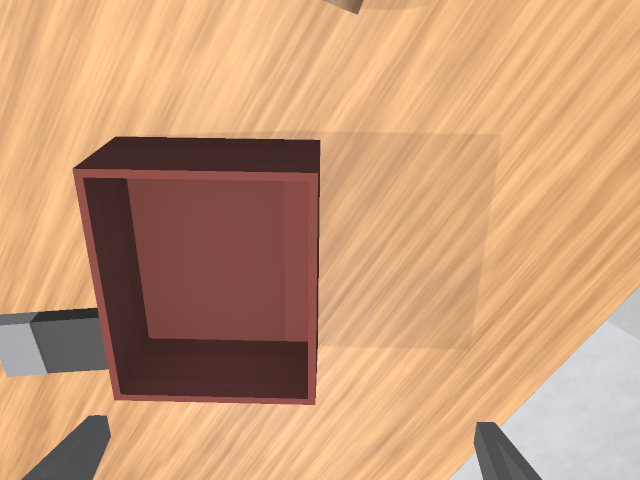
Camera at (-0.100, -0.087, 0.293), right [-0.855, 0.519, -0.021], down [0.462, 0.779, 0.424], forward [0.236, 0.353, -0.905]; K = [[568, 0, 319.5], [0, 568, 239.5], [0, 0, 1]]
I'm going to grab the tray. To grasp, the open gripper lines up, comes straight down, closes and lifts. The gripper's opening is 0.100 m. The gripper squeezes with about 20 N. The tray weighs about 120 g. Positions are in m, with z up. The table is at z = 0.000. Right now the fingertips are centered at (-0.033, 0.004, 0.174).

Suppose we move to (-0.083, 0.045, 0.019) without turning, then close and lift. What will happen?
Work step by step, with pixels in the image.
Open fingertips: (339, 228) and (530, 230)
Their height above the table: 0.019 m
Way in: a finger hits the tray at (317, 248).
Answer: A finger hits the tray on the way in.

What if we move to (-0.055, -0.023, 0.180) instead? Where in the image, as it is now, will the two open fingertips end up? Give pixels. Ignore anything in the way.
(98, 332) and (519, 338)

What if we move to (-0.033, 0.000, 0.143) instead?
(135, 347) and (447, 352)

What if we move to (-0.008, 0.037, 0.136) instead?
(152, 436) and (426, 441)

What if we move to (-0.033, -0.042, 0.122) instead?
(76, 218) and (379, 221)

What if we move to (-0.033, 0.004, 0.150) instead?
(137, 369) and (457, 374)
